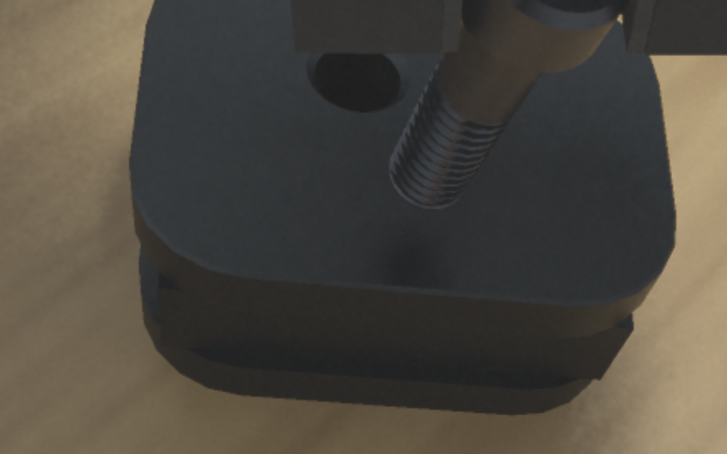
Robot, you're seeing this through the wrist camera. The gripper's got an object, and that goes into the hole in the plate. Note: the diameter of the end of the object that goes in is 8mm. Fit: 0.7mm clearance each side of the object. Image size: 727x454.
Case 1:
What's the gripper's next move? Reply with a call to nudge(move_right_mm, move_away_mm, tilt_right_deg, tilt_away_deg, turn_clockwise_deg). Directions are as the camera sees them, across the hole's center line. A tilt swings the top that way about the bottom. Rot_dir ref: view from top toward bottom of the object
nudge(-8.9, 17.4, -9, 7, 0)
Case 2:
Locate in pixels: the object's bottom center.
x=425, y=175
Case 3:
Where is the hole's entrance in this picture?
x=358, y=71
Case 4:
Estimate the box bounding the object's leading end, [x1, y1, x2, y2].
[387, 140, 463, 211]
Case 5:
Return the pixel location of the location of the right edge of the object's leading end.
x=462, y=187
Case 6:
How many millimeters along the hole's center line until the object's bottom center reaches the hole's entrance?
6.3 mm
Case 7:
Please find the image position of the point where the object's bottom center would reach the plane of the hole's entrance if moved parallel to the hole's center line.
x=414, y=216
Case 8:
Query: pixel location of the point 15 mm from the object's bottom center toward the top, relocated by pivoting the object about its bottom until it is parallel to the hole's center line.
x=457, y=58
